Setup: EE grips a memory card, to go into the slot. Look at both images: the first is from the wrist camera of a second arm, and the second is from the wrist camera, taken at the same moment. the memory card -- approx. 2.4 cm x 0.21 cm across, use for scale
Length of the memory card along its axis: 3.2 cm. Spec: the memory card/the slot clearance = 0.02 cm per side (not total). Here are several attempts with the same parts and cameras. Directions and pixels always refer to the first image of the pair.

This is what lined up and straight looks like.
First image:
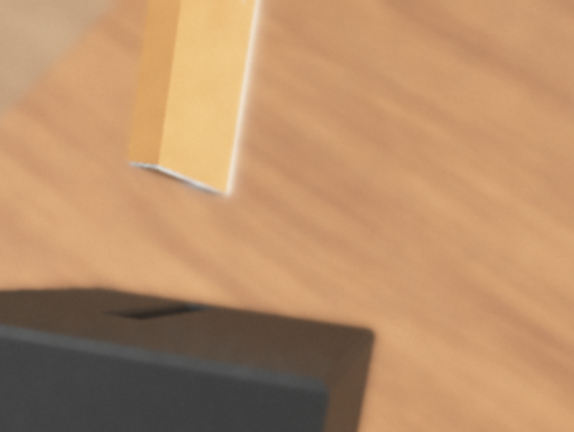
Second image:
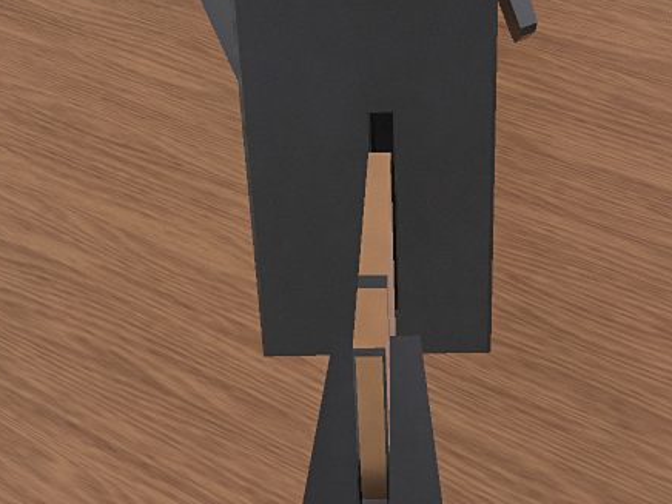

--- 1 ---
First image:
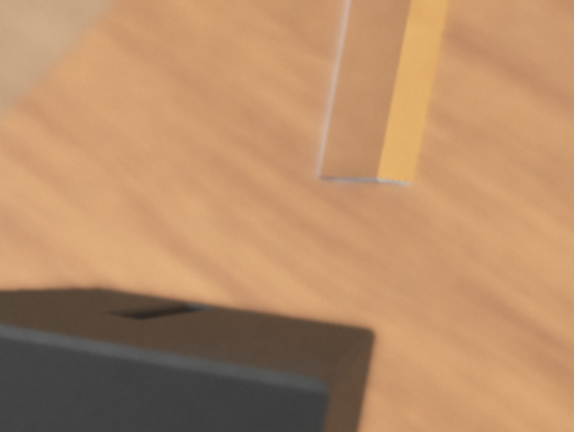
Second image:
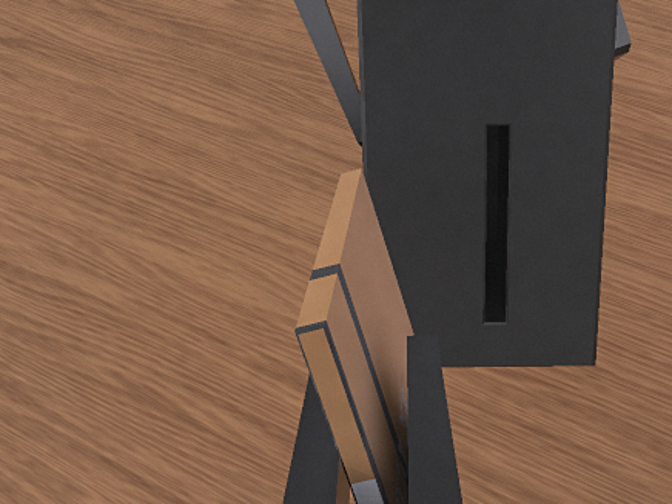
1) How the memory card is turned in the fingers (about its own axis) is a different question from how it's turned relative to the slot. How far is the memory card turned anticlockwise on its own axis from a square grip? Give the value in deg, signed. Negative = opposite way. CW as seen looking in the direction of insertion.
15
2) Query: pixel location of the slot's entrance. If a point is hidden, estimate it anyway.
(167, 309)

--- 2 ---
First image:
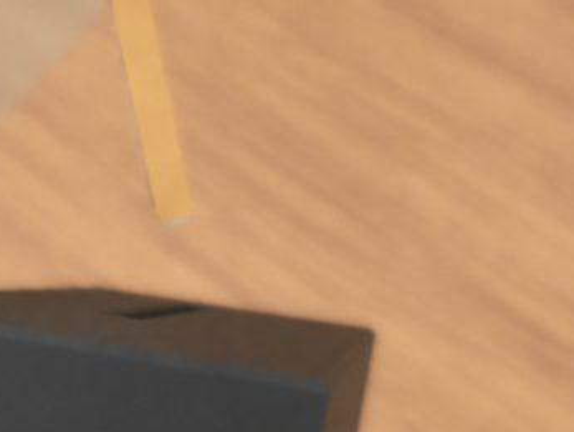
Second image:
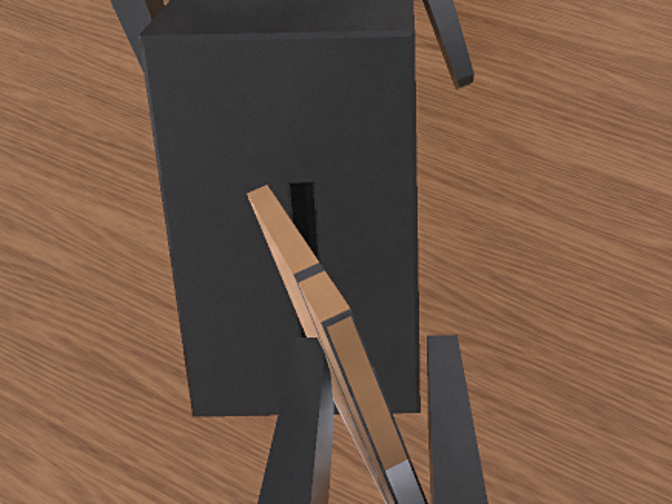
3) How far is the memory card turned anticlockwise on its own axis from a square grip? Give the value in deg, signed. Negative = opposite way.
18
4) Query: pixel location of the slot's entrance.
(167, 309)

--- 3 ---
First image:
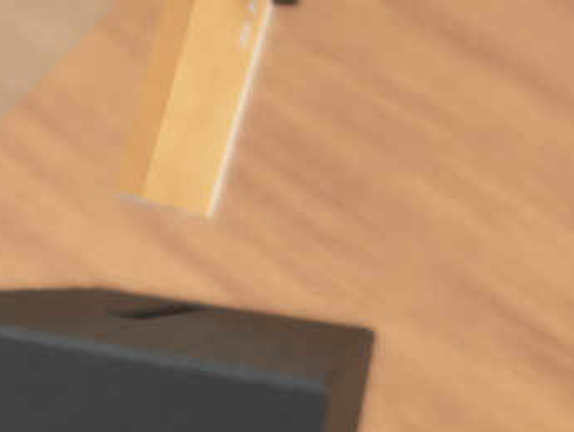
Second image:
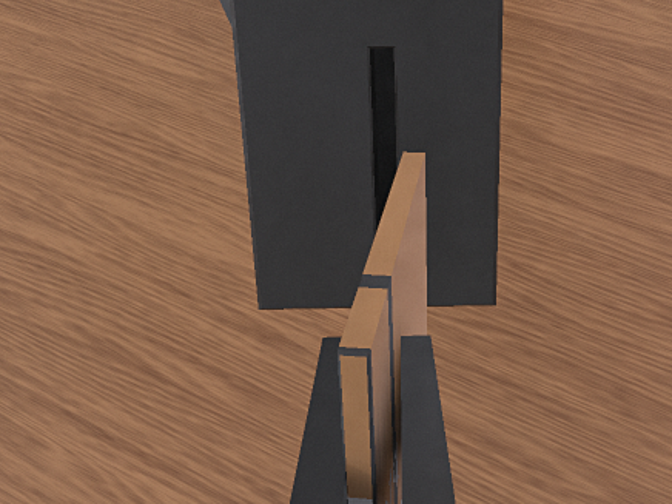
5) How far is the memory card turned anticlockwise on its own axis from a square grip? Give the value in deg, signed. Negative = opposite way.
0
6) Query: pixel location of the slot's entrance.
(167, 309)

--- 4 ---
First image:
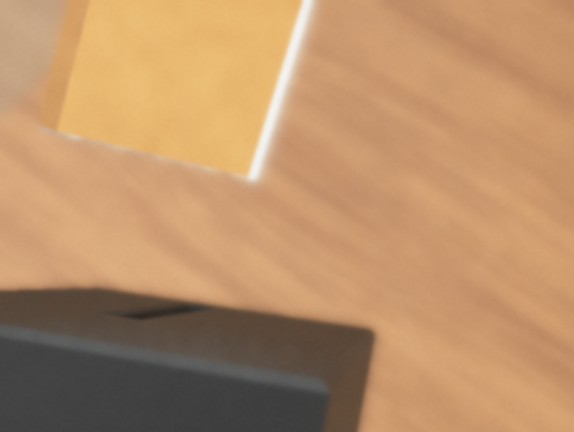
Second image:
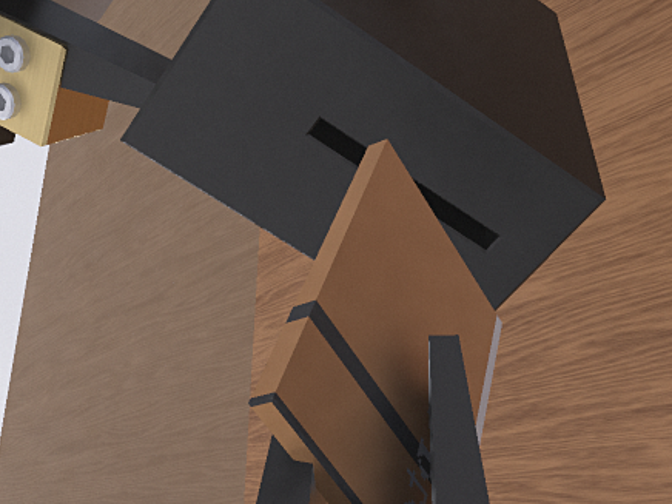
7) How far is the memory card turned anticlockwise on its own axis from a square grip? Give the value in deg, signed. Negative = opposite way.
29
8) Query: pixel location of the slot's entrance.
(167, 309)

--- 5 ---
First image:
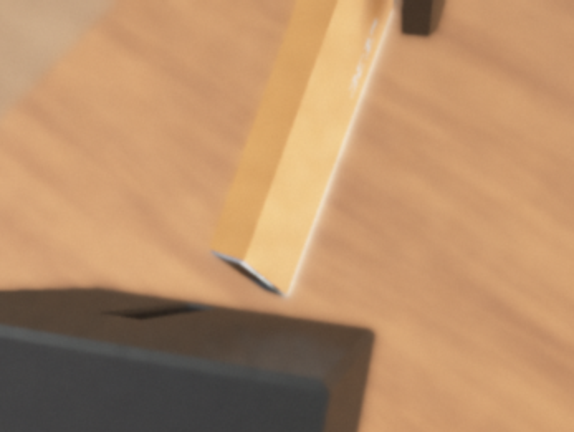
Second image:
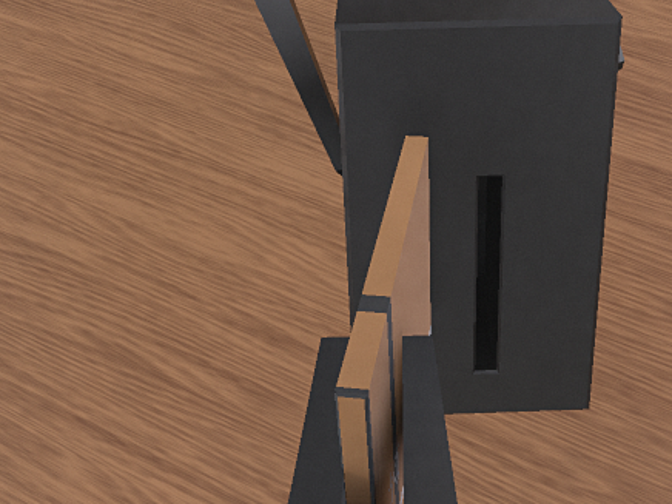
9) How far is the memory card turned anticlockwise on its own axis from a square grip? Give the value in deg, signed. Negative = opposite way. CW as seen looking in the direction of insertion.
0
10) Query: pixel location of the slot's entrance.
(167, 309)
